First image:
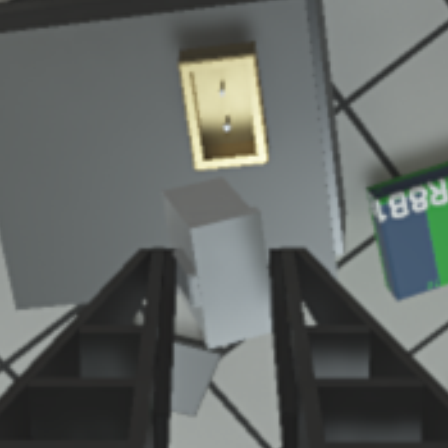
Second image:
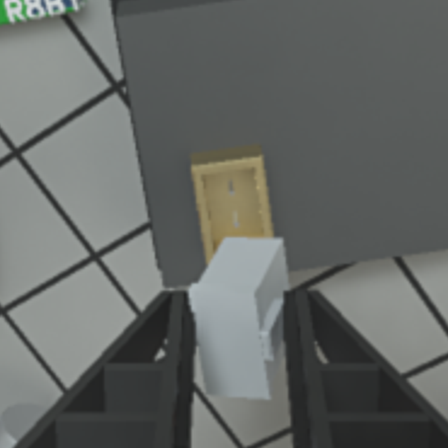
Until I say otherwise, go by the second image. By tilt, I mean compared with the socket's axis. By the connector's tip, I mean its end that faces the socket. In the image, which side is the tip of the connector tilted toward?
Right
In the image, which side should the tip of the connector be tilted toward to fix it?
Left
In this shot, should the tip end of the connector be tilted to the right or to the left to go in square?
It should be tilted to the left.
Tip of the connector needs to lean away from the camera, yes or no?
Yes
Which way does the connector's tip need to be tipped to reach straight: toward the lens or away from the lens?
Away from the lens, by 3°.
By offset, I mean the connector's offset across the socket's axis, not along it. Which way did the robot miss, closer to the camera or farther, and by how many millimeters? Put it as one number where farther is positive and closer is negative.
-3.6 mm
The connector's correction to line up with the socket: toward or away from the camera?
Away
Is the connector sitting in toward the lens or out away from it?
in
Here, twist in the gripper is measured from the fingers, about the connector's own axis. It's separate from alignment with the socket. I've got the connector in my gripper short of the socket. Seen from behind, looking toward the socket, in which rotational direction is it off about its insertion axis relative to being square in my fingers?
Counter-clockwise
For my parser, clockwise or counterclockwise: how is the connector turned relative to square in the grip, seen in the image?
counterclockwise
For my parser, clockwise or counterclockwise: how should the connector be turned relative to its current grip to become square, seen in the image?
clockwise
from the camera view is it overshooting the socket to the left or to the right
to the right
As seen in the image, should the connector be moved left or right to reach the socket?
Left
